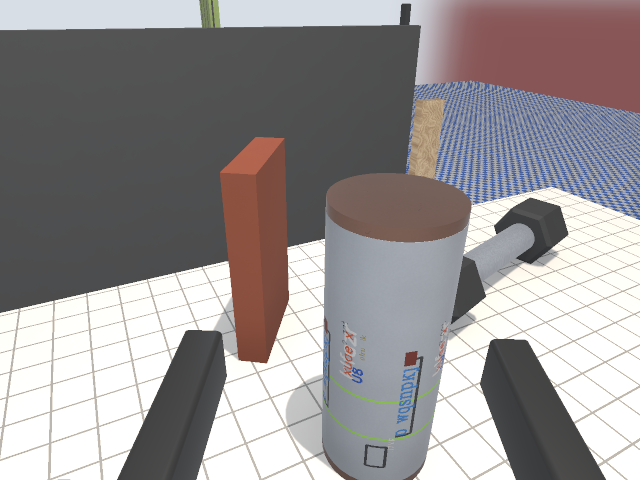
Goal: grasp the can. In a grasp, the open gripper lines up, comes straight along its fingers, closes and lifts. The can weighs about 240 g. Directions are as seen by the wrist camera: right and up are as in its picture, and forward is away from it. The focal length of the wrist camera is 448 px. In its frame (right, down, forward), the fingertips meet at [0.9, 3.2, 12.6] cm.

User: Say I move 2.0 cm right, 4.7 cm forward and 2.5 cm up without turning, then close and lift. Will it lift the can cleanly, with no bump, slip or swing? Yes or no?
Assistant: Yes

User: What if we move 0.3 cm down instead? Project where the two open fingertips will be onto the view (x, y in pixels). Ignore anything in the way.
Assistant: [225, 363] and [482, 371]

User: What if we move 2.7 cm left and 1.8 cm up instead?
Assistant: [128, 287] and [384, 294]

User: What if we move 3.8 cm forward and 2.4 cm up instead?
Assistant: [247, 260] and [444, 265]

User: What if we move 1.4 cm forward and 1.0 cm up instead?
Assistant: [235, 310] and [466, 316]

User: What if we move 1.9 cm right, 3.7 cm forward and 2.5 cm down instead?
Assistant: [299, 393] and [498, 400]

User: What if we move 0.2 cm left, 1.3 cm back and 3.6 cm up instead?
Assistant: [205, 222] and [492, 229]
